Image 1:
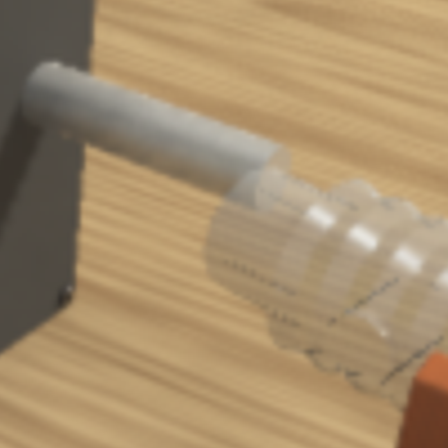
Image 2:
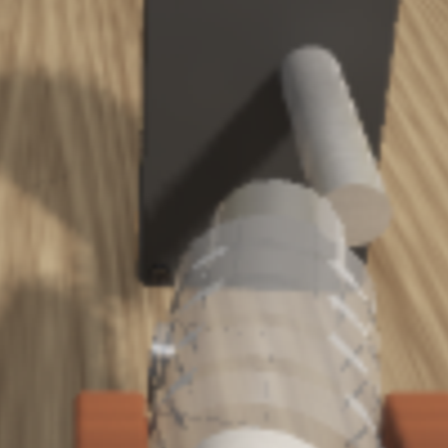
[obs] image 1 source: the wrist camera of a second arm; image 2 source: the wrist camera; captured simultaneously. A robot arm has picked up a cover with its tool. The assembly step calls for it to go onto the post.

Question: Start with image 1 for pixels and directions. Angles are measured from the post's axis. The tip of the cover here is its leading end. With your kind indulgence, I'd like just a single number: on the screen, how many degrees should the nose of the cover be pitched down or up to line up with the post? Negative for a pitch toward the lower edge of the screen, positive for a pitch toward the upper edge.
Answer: -4.0°

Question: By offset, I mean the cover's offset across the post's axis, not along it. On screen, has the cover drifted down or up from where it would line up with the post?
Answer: Down

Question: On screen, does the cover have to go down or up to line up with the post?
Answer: Up

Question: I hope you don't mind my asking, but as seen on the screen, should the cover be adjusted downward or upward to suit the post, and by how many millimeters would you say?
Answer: Upward, 10 mm

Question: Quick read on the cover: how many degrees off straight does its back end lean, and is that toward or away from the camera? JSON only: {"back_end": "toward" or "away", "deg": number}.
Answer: {"back_end": "toward", "deg": 7.8}

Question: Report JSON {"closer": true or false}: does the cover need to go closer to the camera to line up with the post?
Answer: {"closer": false}

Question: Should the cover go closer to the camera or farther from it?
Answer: Farther

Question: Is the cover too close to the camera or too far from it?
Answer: Too close
